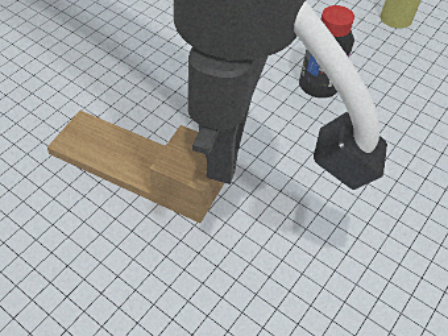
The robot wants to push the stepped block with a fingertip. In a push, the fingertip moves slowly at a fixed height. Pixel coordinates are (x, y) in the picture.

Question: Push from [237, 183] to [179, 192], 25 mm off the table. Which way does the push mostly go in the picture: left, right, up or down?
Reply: left

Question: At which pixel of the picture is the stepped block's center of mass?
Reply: [163, 166]

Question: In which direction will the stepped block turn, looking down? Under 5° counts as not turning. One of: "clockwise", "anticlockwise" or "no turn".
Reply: clockwise
